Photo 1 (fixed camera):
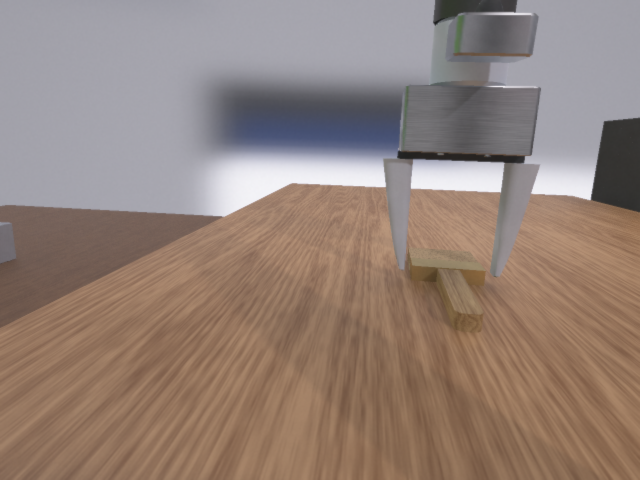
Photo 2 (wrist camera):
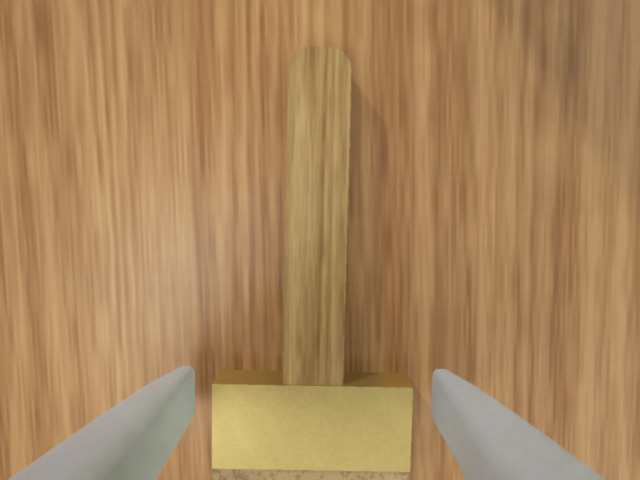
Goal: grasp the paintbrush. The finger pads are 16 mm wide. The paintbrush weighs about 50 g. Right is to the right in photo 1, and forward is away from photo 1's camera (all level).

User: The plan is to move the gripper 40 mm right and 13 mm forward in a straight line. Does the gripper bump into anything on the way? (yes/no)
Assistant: yes
